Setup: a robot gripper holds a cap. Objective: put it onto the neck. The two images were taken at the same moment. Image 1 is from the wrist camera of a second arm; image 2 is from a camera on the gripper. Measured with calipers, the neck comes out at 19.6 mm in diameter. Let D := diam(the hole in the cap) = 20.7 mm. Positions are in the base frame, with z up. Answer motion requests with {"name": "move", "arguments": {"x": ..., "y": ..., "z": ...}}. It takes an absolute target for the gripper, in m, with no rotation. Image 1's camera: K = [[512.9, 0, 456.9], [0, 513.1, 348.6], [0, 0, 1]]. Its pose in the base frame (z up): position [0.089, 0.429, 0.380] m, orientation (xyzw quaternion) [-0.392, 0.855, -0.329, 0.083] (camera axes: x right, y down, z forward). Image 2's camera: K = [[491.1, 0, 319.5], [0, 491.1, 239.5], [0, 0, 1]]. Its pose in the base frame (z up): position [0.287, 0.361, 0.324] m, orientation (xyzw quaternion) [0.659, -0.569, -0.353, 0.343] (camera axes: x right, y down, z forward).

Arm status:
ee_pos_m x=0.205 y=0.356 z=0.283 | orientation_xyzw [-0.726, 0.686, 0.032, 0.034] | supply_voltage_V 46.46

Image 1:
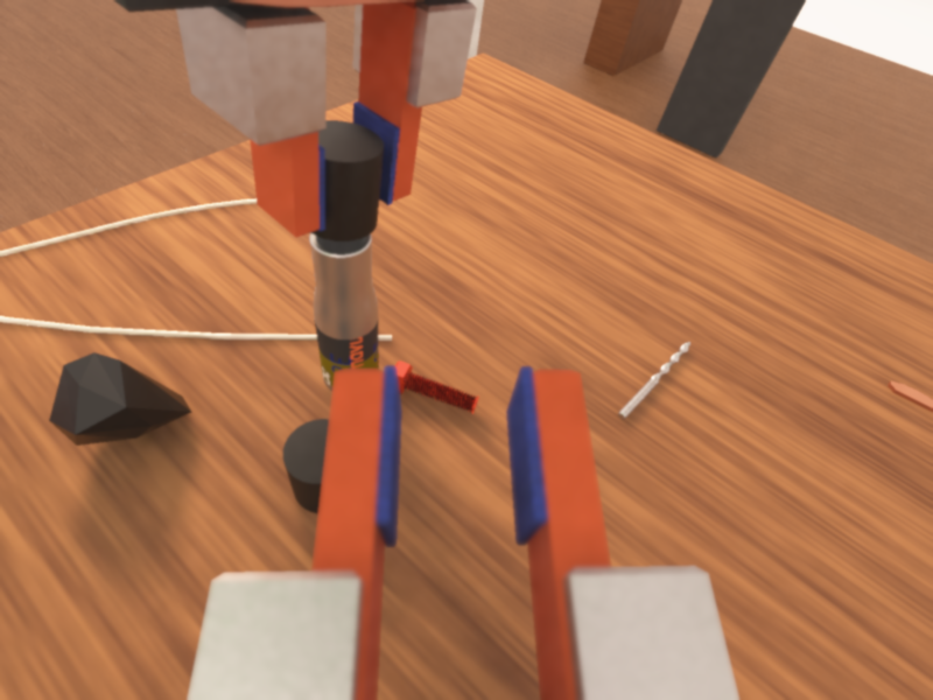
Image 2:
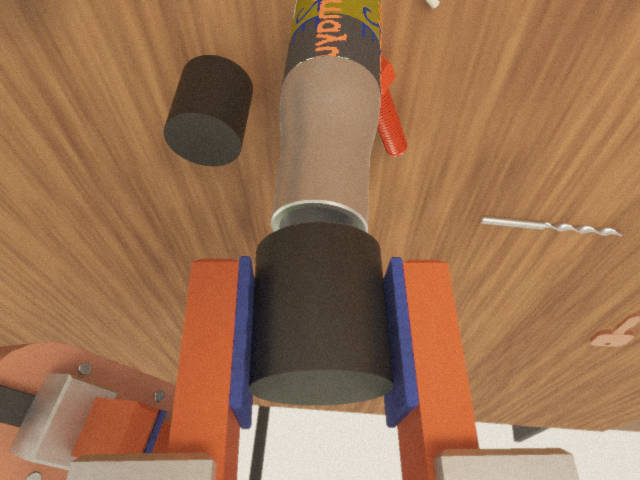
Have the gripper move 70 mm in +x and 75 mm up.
{"name": "move", "arguments": {"x": 0.275, "y": 0.356, "z": 0.358}}
